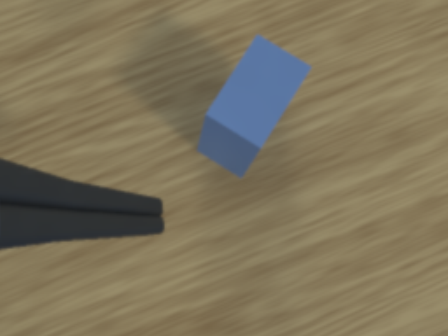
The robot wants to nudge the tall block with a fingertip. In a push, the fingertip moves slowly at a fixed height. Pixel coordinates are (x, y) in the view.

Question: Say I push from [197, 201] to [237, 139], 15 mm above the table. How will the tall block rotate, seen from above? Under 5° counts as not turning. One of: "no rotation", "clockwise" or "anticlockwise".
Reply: no rotation
